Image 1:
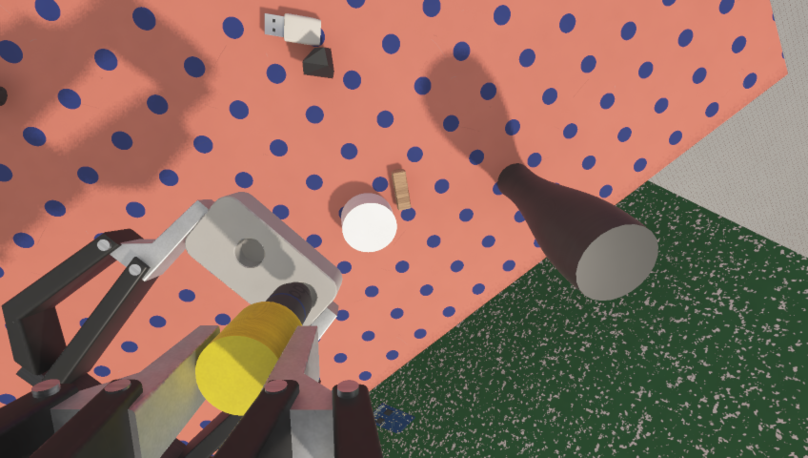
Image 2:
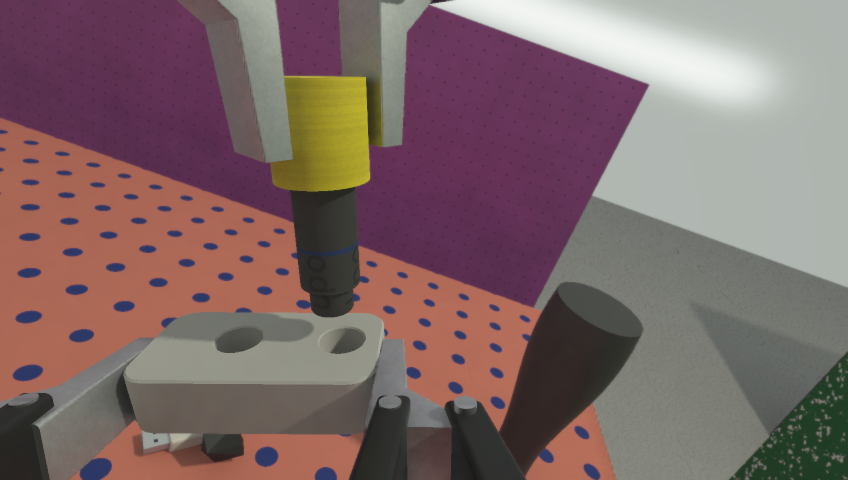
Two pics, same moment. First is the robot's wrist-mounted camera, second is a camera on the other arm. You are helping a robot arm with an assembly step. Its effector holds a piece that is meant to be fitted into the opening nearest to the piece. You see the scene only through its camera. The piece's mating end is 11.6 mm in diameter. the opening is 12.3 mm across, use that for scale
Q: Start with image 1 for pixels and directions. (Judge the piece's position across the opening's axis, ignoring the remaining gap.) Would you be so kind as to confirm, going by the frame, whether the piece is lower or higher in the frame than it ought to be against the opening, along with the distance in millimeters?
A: Higher, 4 mm
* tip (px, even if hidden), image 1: (296, 295)
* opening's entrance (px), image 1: (302, 296)
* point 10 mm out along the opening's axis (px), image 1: (296, 305)
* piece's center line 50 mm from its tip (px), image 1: (252, 358)
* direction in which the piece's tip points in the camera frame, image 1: [0.00, -0.20, 0.98]
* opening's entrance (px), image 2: (341, 339)
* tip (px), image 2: (332, 306)
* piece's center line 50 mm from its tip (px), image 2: (317, 119)
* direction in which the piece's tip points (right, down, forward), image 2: [-0.01, 0.93, 0.37]
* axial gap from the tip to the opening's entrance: 8 mm
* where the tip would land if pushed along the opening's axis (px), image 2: (334, 333)
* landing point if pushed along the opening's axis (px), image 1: (301, 287)
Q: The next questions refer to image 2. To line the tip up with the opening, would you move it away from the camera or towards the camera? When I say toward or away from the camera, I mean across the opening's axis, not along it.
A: towards
